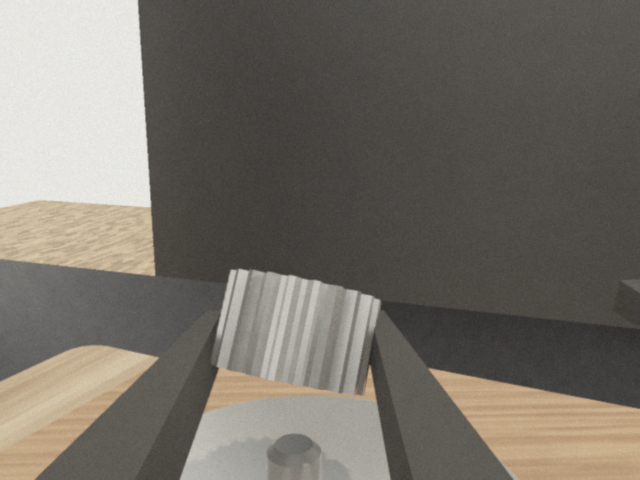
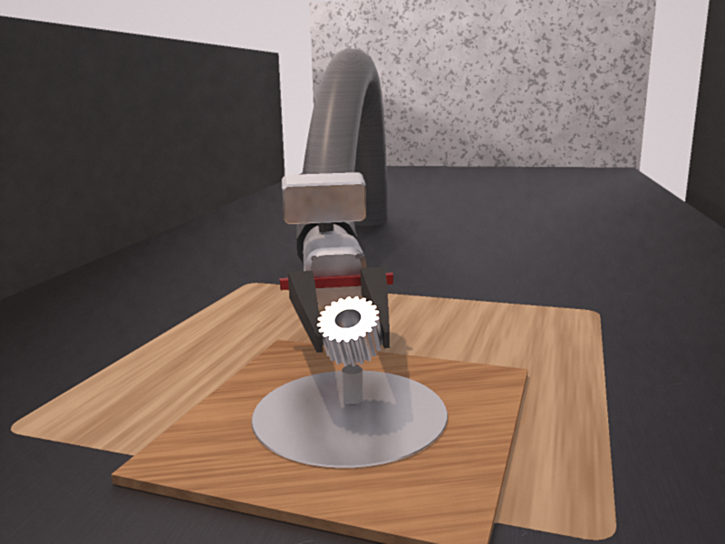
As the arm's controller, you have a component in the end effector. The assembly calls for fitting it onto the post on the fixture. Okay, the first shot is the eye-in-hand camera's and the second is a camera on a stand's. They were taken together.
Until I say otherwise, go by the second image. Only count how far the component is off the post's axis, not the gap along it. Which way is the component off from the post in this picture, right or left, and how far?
Right, 2 mm
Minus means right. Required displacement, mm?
2 mm
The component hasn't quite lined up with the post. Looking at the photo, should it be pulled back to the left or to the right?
It should be pulled back to the left.
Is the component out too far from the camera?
No
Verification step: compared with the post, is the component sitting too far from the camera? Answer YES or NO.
NO
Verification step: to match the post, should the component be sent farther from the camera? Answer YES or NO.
YES
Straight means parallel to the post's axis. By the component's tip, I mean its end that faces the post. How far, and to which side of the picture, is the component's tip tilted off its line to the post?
9.2° to the right
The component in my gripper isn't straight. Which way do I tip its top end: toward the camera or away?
Away from the camera.
